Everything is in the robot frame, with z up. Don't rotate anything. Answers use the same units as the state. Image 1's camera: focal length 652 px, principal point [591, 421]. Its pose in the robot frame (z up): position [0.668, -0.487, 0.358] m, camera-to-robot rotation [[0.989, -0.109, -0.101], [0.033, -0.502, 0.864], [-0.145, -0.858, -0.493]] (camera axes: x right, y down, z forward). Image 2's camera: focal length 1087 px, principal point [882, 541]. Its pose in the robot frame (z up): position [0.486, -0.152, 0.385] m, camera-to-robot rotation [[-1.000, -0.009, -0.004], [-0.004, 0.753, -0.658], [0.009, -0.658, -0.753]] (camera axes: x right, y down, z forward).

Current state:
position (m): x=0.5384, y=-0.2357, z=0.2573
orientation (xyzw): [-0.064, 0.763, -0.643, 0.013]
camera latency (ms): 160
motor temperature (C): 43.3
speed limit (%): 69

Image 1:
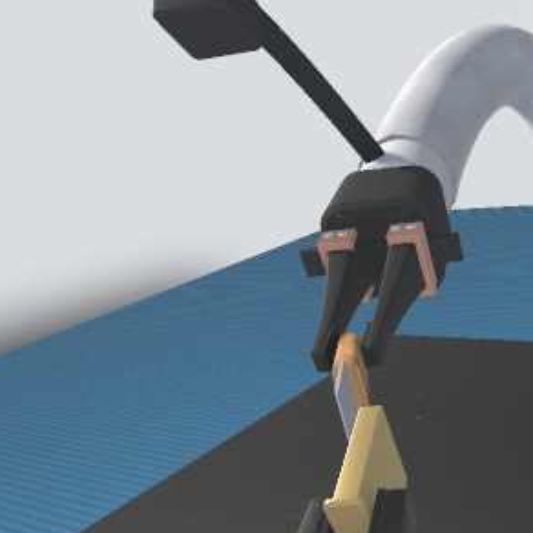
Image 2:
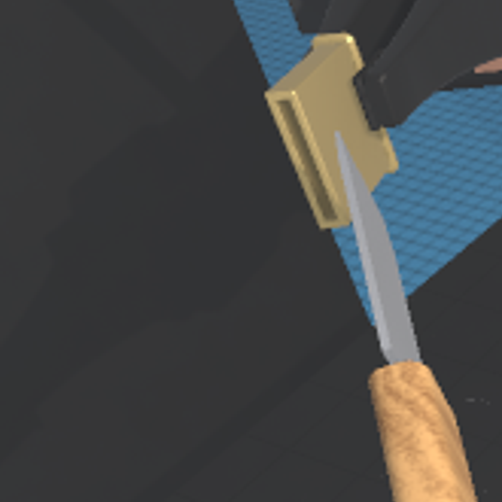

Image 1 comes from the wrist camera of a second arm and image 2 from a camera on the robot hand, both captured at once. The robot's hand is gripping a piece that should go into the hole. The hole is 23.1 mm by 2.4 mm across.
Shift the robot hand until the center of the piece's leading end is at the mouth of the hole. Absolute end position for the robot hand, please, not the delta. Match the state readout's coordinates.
x=0.5514, y=-0.2432, z=0.2560
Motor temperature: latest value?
43.3 C
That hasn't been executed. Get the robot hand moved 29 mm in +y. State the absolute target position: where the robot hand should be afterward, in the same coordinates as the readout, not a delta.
x=0.5384, y=-0.2067, z=0.2573
